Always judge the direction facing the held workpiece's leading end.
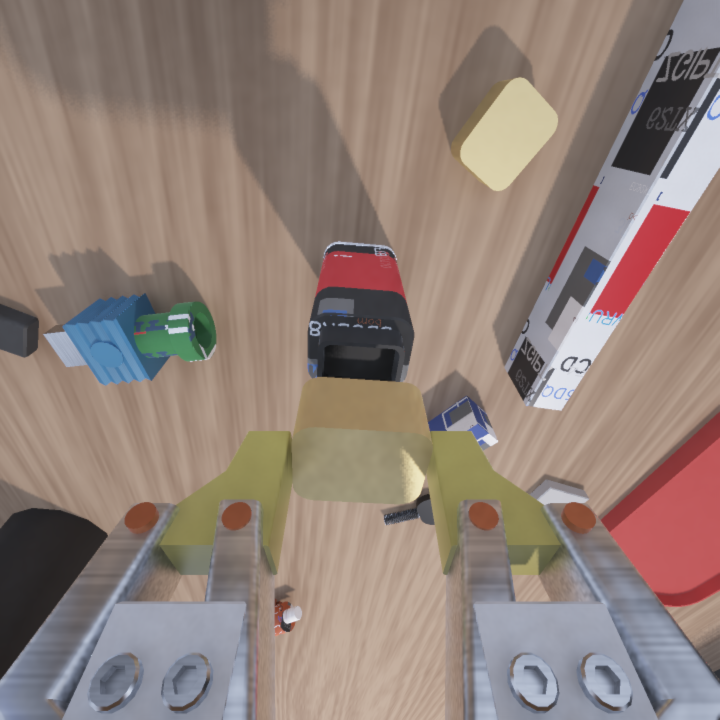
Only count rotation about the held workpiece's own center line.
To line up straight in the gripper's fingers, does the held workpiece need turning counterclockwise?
no
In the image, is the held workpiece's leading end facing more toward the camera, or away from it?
away
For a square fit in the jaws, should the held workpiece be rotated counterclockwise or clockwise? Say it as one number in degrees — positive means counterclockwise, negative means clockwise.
-5
